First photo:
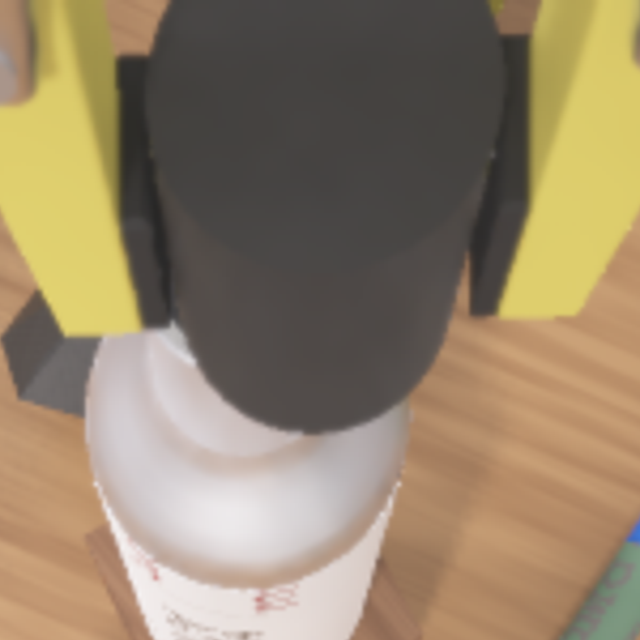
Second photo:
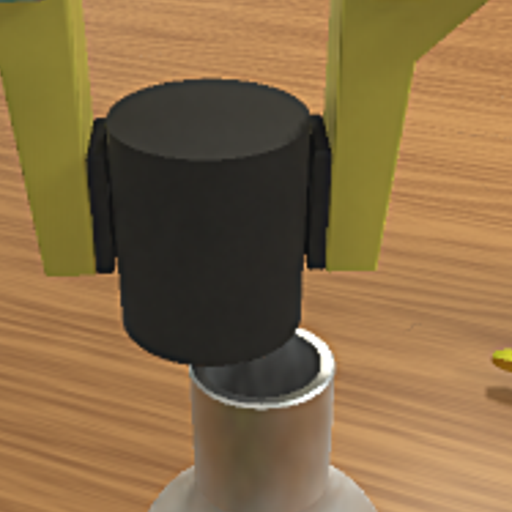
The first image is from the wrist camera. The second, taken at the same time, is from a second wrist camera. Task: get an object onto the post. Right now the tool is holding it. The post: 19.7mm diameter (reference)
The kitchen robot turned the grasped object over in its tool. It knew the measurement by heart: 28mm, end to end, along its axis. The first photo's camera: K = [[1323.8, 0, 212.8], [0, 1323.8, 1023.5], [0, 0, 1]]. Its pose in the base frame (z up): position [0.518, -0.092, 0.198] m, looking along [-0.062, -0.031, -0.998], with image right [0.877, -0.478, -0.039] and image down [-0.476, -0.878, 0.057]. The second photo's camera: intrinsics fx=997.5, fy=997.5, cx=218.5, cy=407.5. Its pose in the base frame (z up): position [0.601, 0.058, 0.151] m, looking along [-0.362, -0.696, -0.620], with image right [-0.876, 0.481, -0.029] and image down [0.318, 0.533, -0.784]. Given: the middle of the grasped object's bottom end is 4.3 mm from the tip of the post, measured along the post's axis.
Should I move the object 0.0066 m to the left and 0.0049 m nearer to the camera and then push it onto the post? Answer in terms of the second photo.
Not yet. That move goes the wrong way. Shift the object 0.0066 m to the right and 0.0049 m nearer to the camera. Then slide it straight on.
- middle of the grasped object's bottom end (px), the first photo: (315, 296)
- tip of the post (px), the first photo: (241, 264)
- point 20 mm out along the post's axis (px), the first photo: (237, 130)
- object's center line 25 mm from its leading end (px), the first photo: (322, 118)
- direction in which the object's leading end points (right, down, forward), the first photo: [0.06, -0.05, 1.00]
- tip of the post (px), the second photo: (261, 361)
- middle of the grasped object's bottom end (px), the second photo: (211, 315)
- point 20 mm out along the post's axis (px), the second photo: (261, 228)
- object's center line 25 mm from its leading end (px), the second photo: (208, 141)
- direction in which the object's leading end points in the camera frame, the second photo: [0.01, 0.78, 0.62]
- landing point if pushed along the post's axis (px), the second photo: (212, 341)
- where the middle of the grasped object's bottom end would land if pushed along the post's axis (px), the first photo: (313, 319)
